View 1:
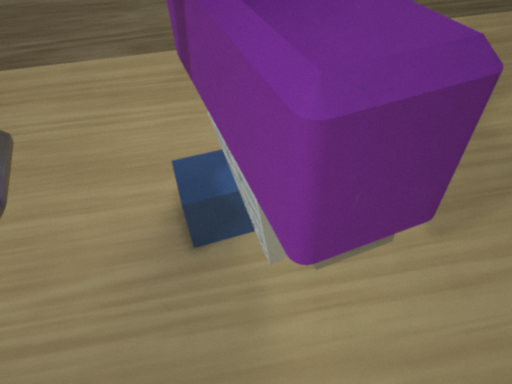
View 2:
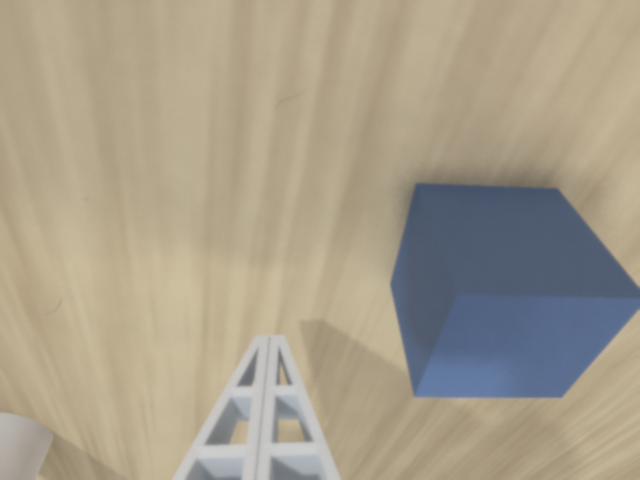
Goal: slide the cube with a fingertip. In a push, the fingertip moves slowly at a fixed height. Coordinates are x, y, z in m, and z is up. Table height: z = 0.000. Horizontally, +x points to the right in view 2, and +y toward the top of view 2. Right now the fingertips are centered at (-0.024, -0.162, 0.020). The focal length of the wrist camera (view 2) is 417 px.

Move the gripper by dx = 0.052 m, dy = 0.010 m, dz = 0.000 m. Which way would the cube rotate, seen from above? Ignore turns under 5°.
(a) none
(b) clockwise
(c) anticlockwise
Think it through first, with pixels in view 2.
The push goes from (270, 341) to (495, 310).
In view 2, it goes mostly right.
The center of mass is at (488, 289). Projected to the push's height, it's at (492, 300).
The push's line passes below the center of mass.
Pushing right, below the center of mass, turns it counterclockwise.
Answer: c

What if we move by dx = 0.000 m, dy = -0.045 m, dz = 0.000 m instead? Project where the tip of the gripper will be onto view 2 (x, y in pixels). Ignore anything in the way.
(282, 428)

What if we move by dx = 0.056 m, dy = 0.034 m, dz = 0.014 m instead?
(594, 280)
